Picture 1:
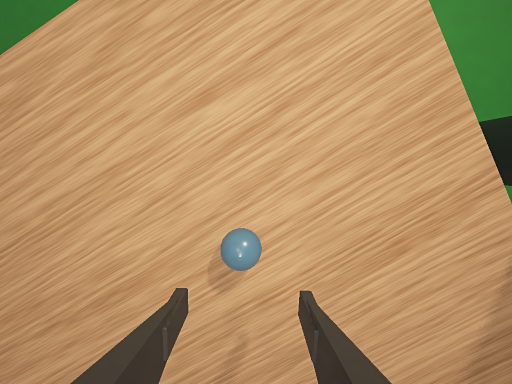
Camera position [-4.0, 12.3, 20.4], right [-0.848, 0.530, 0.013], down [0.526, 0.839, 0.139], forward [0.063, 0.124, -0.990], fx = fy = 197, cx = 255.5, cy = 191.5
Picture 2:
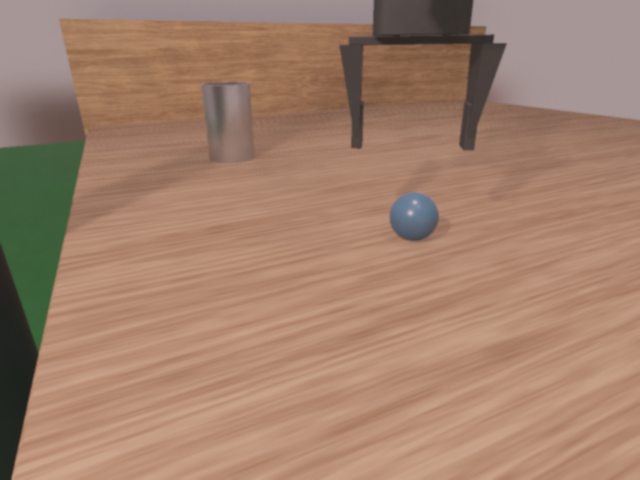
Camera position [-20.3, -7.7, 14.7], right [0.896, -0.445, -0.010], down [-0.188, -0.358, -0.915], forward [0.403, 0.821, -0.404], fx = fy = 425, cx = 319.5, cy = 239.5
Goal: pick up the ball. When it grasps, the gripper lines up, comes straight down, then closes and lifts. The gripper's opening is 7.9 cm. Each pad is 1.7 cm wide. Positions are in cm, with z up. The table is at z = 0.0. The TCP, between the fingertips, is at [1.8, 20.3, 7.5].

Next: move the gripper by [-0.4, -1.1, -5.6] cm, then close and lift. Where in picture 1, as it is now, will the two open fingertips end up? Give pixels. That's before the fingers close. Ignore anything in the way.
[204, 251] and [284, 253]

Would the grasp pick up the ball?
Yes
